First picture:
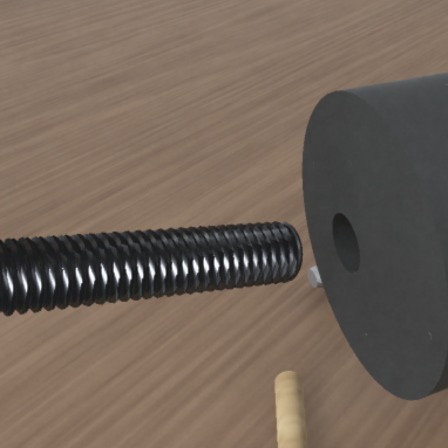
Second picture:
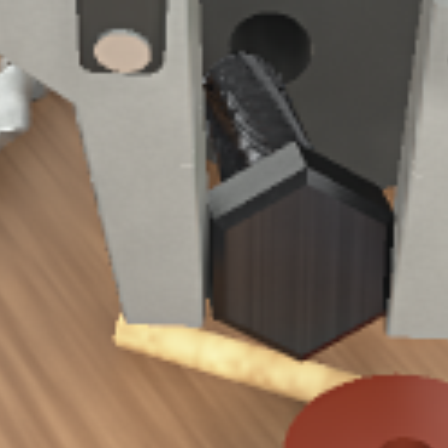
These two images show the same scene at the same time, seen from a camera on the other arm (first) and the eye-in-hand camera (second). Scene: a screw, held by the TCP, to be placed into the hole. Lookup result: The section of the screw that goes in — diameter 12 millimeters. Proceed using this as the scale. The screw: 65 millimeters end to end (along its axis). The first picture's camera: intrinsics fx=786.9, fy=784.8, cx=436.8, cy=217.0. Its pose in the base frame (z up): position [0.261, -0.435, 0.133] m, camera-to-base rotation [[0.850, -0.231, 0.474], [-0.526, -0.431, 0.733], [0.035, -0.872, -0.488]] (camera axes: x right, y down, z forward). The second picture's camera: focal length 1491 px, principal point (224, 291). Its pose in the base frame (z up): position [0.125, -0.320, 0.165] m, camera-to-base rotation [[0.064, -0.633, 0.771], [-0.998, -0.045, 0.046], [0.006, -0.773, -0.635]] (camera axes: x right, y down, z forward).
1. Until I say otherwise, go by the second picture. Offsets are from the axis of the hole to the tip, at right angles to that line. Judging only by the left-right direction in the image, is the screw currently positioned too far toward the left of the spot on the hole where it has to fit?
Yes

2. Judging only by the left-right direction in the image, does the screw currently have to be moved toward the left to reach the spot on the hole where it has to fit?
No

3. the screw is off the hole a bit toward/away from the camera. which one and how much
away, 1.0 mm

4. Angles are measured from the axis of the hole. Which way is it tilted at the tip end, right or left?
left

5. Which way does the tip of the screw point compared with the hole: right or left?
Left

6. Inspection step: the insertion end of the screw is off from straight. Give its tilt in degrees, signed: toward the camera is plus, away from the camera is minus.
-16°

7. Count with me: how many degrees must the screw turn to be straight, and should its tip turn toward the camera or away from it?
16 degrees, toward the camera.

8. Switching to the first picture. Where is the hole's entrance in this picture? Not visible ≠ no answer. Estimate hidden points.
(345, 243)

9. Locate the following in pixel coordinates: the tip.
(286, 251)

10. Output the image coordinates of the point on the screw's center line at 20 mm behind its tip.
(189, 260)

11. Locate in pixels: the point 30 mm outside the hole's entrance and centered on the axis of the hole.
(191, 284)

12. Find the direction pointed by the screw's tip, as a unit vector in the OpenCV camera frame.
[0.72, -0.05, 0.69]

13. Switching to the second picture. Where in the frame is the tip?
(240, 92)

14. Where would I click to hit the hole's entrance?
(270, 49)

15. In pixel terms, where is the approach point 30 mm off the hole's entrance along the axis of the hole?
(260, 167)

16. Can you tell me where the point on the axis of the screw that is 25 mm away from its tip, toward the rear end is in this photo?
(260, 147)

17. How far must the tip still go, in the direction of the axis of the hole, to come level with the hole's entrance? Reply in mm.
10.7 mm

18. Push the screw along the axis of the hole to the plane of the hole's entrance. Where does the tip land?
(244, 53)

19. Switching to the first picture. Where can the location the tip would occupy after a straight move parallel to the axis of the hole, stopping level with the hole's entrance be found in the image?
(337, 238)

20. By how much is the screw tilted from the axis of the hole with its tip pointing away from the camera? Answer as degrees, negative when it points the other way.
16

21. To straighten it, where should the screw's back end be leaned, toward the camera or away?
It should be leaned away from the camera.

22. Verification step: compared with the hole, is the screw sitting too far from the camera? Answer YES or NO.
YES
